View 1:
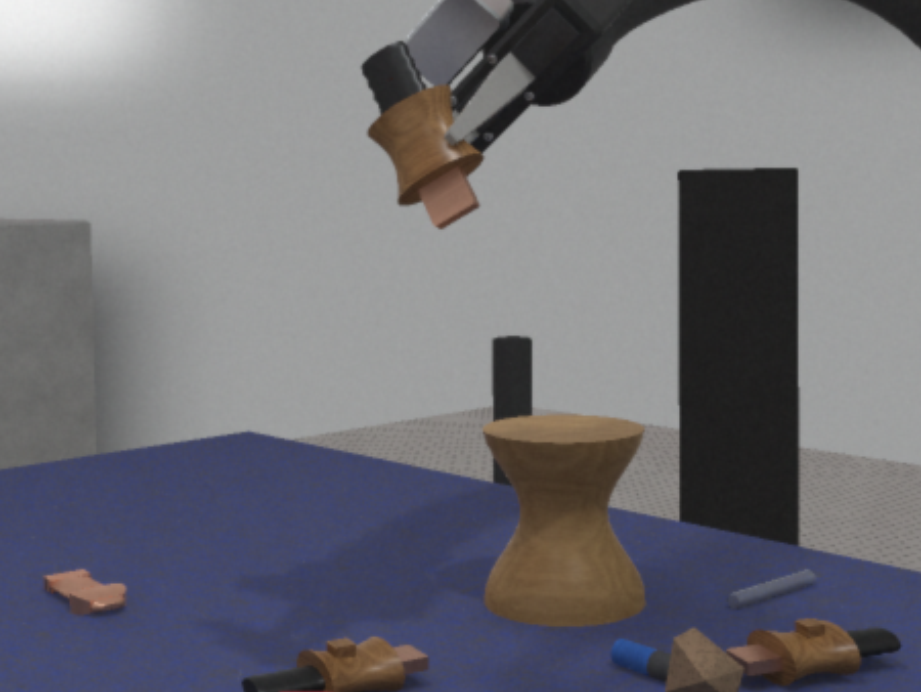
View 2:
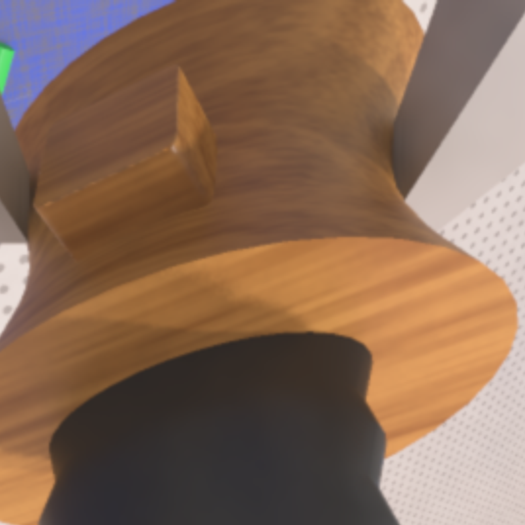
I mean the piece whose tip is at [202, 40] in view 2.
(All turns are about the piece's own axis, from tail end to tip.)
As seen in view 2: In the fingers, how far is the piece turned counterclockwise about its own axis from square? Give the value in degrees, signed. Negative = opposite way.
27

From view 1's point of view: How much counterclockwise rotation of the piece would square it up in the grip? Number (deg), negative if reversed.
27

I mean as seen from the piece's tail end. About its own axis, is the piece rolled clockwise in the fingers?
No

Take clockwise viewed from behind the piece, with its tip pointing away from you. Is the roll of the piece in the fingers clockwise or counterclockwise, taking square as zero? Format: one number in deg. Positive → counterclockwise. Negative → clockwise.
27
